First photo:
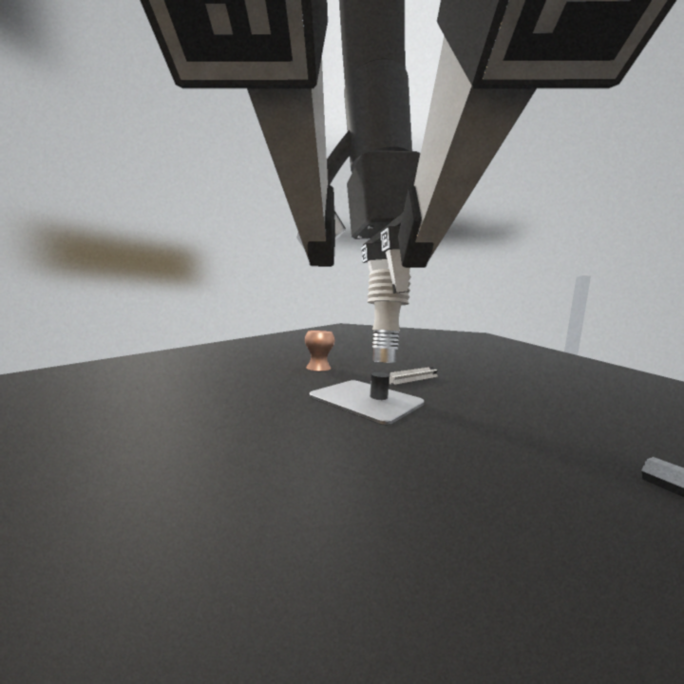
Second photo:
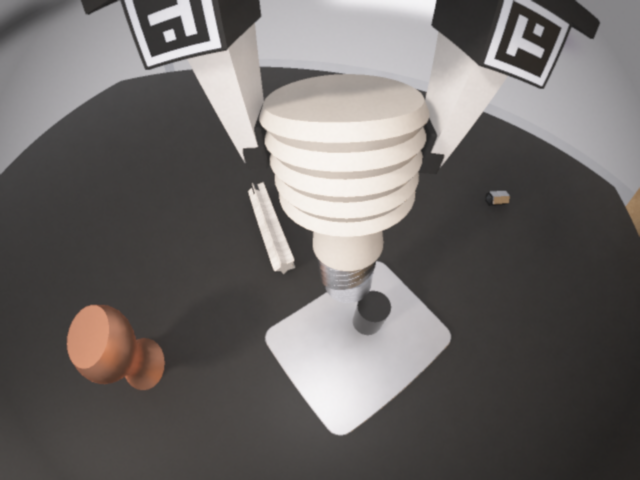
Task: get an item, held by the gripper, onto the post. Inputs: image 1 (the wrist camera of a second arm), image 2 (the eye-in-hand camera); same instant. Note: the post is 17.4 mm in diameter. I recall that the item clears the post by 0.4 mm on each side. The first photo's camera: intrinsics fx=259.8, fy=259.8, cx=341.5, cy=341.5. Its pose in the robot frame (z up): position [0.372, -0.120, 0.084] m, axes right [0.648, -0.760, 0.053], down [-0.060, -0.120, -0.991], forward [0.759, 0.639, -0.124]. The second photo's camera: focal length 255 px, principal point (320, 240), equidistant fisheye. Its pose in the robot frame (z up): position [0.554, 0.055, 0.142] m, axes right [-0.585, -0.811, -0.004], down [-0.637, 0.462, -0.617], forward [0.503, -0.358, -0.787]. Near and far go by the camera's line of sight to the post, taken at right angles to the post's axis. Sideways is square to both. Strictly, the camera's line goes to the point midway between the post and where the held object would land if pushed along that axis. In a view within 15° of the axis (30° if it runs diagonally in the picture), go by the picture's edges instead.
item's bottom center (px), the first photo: (384, 361)
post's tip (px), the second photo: (374, 306)
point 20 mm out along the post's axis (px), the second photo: (382, 287)
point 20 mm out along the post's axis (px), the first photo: (382, 353)
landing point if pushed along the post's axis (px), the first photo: (383, 371)
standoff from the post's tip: 10 mm
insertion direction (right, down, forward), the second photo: [0.00, 0.62, 0.79]
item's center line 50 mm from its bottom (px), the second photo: (347, 203)
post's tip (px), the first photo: (380, 374)
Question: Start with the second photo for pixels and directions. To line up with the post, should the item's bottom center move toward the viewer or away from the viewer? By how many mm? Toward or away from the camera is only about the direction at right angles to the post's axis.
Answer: toward, 3 mm
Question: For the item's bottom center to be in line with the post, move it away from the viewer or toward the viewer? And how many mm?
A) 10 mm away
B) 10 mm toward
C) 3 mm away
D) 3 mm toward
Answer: D
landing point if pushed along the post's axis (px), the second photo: (346, 291)
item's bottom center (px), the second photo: (348, 282)
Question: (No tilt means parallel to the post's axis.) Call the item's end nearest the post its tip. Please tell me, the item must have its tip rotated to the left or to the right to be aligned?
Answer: To the left.
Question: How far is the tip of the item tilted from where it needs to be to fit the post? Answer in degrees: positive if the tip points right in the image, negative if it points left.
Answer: +5°
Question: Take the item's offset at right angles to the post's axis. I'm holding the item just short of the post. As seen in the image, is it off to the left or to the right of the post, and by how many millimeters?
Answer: To the left, 16 mm
